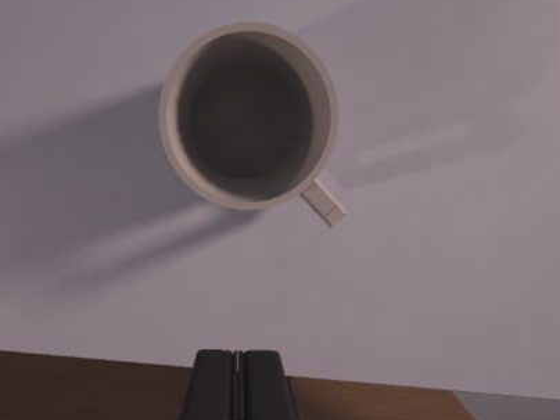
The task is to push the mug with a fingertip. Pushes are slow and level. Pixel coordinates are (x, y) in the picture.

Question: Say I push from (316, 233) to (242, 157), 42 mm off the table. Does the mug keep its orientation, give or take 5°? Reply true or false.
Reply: false
